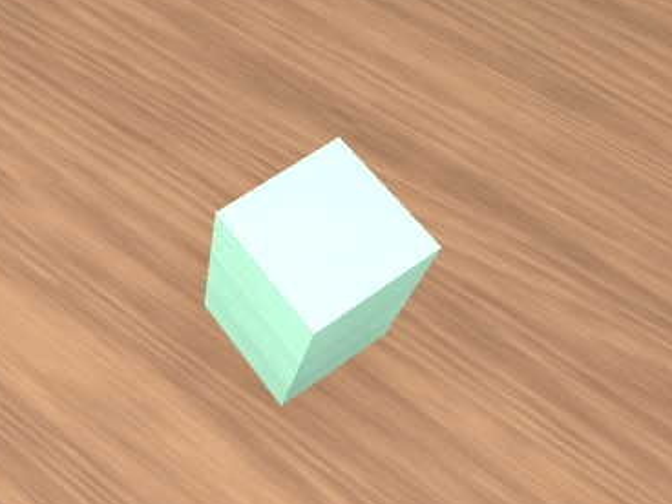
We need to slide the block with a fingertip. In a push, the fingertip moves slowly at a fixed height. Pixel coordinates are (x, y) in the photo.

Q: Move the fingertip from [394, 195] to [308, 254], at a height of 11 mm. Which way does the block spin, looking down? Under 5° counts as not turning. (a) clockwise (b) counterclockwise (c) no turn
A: b
